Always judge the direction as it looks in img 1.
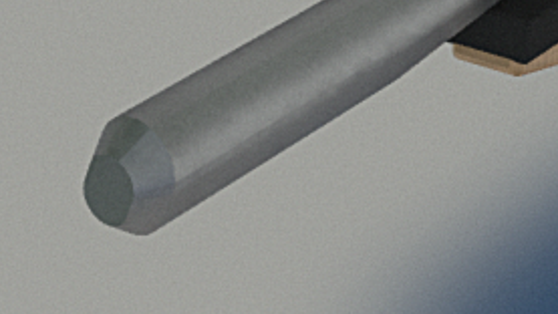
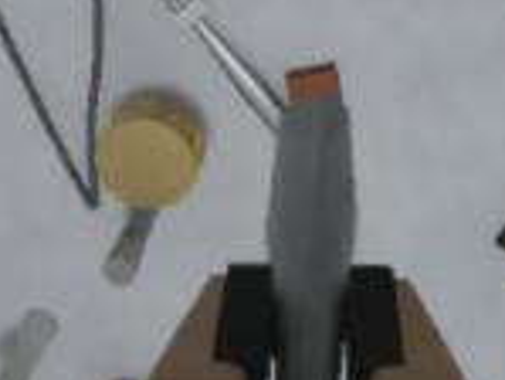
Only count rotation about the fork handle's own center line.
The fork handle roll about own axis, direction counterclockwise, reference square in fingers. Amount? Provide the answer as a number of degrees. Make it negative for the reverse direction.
-24
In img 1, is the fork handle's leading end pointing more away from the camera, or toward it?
Toward
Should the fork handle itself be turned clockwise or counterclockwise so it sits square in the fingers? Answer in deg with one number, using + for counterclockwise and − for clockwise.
+24
